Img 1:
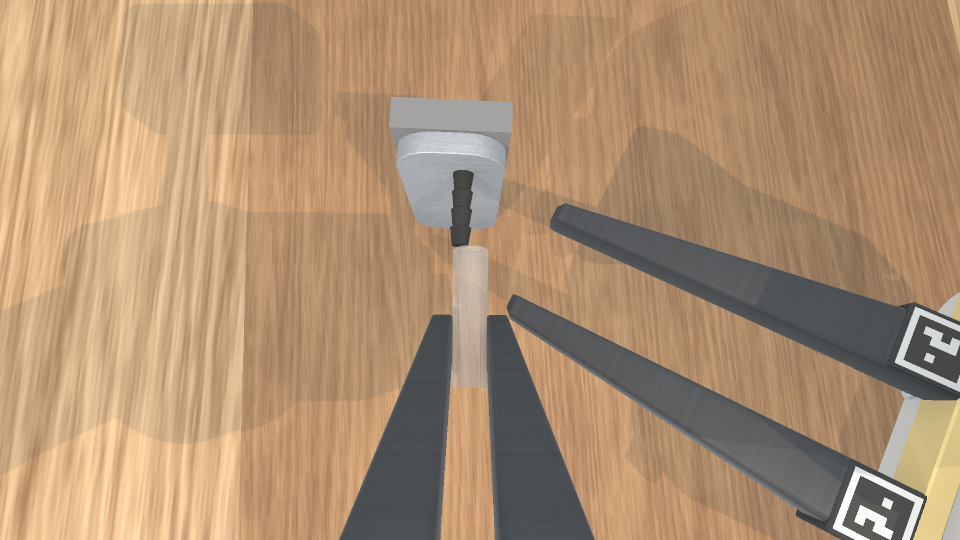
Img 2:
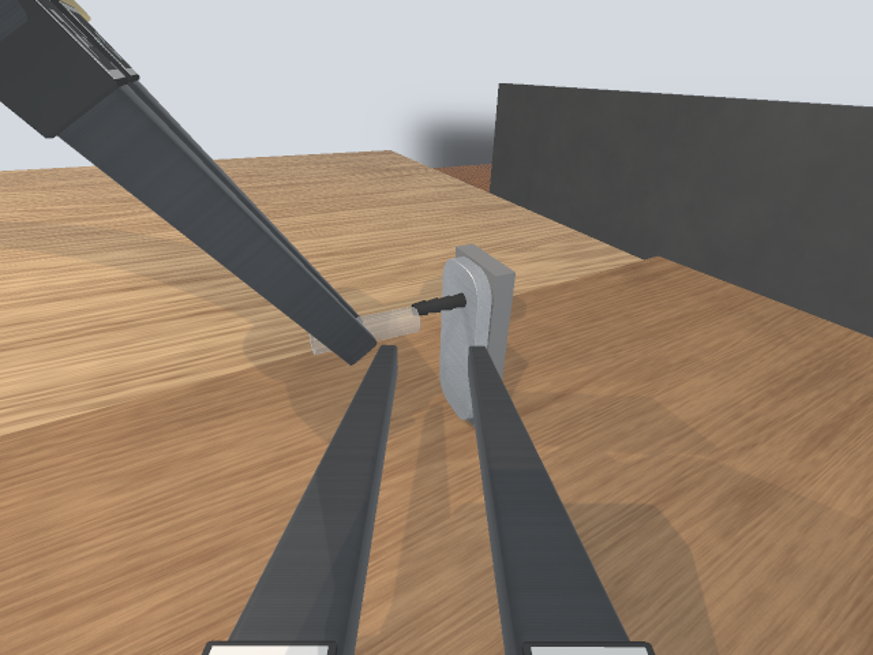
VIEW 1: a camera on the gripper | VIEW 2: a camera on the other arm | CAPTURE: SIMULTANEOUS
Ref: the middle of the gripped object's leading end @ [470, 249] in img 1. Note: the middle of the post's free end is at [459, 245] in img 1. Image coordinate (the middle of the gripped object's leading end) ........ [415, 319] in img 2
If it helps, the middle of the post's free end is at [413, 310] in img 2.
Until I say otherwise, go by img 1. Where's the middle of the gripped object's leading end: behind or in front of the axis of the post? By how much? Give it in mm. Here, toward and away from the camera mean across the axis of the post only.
behind, 2.1 mm
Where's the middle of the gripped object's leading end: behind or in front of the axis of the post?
behind
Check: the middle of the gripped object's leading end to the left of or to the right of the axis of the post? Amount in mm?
right, 2.9 mm
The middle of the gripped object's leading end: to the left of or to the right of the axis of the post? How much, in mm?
right, 2.9 mm
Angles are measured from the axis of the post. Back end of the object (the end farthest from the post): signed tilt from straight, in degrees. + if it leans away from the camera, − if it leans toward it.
-2°
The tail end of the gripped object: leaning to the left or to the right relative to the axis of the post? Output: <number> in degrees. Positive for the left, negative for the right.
-2
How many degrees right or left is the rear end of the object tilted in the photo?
2° right.
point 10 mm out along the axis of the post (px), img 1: [458, 282]
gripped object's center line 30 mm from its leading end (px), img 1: [469, 362]
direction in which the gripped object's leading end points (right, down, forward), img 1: [0.01, -0.98, 0.20]
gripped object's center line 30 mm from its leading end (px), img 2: [331, 336]
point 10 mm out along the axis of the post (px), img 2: [387, 315]
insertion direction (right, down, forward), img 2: [0.91, -0.19, 0.38]
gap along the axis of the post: 0.3 mm
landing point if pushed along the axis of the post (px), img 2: [416, 318]
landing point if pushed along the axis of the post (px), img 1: [470, 247]
